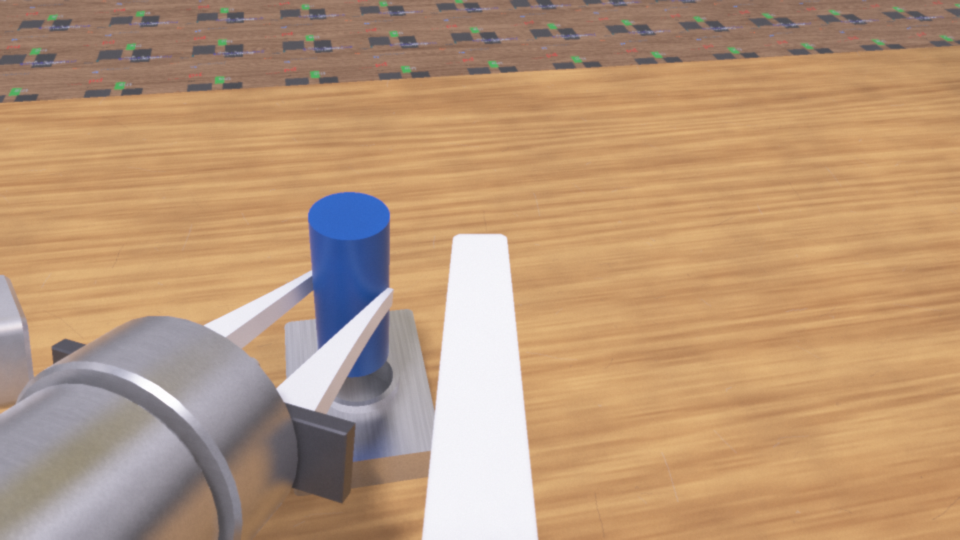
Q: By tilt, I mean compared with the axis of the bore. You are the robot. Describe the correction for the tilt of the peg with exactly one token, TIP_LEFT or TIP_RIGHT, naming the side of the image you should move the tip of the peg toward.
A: TIP_RIGHT
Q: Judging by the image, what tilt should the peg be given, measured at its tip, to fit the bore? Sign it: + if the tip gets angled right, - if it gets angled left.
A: 2°
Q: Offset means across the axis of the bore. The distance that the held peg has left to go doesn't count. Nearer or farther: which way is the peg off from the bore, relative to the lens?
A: Nearer
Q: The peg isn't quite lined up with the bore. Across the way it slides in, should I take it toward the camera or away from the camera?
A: away
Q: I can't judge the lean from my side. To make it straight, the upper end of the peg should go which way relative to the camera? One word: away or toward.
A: away
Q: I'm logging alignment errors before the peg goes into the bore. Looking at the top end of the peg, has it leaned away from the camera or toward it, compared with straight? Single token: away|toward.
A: toward
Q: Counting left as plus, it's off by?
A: 1 mm
